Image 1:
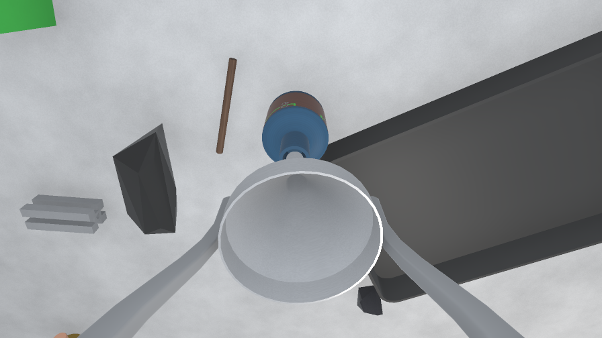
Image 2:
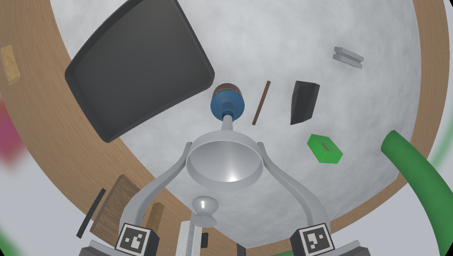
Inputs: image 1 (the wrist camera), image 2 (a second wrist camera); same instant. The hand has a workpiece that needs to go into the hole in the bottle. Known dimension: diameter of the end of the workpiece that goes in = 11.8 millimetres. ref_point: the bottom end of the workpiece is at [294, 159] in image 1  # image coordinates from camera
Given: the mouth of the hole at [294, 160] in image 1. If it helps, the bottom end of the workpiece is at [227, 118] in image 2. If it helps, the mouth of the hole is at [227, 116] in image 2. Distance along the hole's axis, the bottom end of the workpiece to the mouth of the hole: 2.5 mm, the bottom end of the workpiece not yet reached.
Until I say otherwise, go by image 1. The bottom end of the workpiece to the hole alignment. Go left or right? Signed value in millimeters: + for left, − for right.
0.1

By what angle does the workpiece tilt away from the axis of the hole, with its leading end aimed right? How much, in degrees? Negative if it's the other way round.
-3

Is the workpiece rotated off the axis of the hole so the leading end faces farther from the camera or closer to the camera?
farther

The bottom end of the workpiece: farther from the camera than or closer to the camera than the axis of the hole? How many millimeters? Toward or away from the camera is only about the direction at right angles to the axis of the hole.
closer, 1.8 mm
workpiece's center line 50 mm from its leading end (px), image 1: [298, 210]
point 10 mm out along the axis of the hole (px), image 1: [294, 169]
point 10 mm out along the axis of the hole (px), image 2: [228, 120]
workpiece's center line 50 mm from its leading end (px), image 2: [225, 150]
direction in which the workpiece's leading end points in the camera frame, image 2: [0.05, -0.54, 0.84]
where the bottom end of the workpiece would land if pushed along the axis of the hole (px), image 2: [227, 117]
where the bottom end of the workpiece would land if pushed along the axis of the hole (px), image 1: [294, 157]
